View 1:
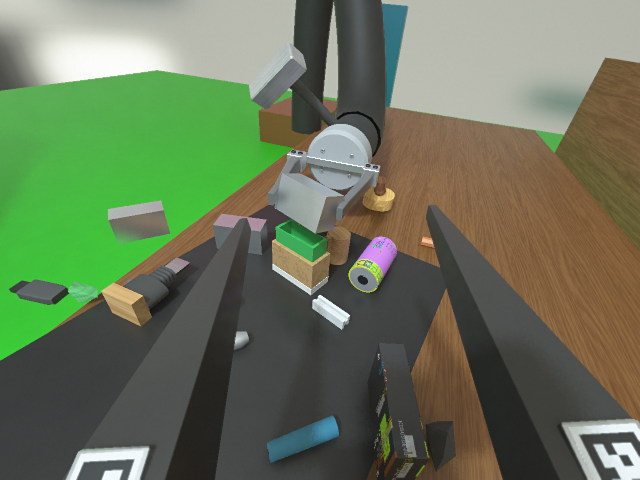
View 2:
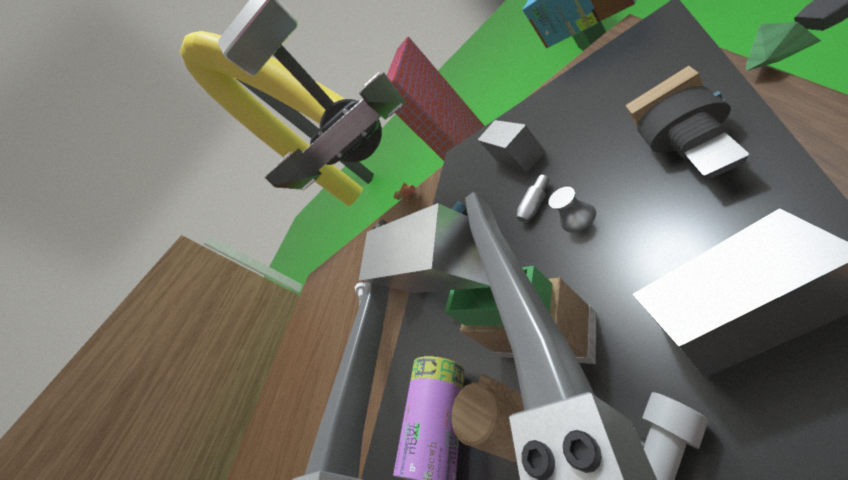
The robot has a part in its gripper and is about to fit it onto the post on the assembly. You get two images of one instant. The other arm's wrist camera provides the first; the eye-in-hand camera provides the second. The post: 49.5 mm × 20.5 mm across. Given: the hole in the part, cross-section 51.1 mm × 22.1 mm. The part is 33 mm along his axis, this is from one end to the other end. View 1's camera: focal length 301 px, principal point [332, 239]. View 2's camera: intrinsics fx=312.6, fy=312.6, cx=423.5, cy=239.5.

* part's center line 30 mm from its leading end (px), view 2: [399, 248]
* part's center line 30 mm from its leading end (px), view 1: [311, 187]
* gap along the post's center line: 21 mm
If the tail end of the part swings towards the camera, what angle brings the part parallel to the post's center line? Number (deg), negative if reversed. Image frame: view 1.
11
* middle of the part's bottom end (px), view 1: [303, 218]
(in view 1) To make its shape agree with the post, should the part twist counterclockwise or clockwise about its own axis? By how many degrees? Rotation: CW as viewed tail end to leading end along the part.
counterclockwise, 3°
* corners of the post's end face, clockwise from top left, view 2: [453, 278], [533, 265], [528, 307], [444, 312]
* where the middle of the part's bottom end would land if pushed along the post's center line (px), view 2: [477, 285]
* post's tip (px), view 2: [485, 291]
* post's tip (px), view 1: [301, 232]
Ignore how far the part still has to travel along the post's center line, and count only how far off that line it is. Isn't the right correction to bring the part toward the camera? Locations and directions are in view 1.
No
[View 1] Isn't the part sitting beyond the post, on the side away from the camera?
No
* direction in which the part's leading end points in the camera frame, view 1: [-0.29, 0.87, 0.39]
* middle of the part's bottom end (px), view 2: [451, 264]
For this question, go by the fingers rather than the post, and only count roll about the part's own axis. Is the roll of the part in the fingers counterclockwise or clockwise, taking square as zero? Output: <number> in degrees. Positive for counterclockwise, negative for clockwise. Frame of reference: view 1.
-25
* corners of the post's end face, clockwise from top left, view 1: [275, 226], [290, 219], [327, 239], [313, 248]
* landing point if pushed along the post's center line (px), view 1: [302, 237]
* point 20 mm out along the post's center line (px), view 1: [301, 215]
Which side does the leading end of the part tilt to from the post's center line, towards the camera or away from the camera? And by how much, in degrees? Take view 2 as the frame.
away, 8°
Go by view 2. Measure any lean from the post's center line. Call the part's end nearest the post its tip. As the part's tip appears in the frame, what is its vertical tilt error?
Tip tilted up
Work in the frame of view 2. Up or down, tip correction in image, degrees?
Down 15°
